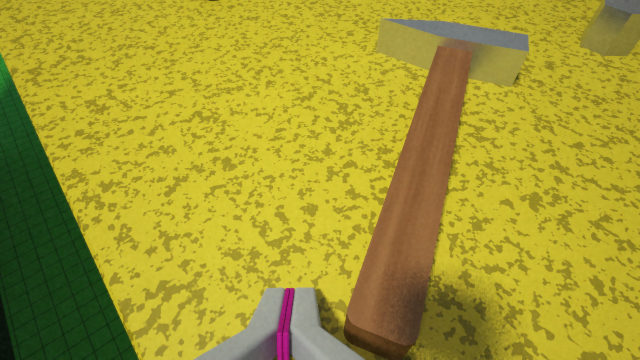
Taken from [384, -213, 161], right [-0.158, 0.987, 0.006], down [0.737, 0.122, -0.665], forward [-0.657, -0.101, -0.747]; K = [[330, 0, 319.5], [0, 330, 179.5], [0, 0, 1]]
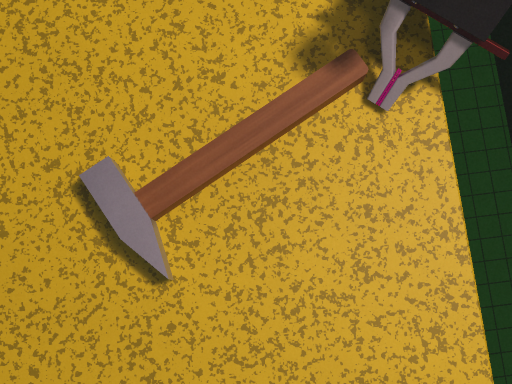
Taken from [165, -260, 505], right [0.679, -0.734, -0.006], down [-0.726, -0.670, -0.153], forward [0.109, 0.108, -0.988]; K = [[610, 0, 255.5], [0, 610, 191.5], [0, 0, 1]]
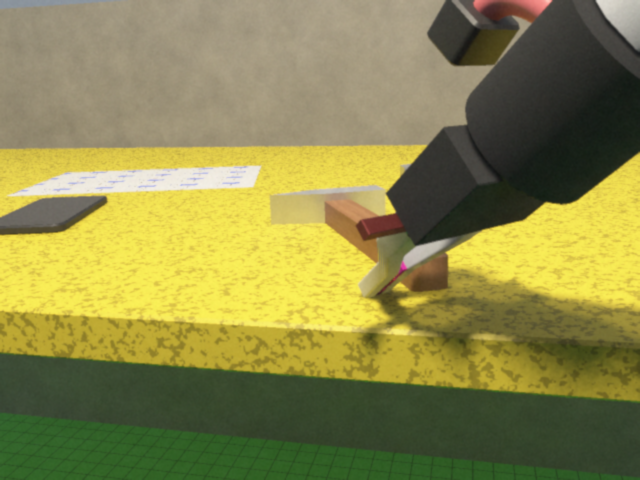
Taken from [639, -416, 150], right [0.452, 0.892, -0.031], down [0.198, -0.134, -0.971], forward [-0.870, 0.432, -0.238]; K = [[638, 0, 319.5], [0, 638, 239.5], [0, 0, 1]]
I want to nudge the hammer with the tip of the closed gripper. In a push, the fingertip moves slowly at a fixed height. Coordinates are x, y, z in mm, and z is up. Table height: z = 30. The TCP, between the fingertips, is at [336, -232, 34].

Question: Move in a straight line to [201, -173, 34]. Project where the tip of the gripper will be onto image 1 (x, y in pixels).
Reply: [426, 107]

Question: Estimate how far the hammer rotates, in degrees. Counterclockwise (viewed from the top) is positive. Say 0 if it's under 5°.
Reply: 18

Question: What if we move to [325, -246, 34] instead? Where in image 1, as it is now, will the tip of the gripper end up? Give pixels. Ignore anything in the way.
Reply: [263, 268]
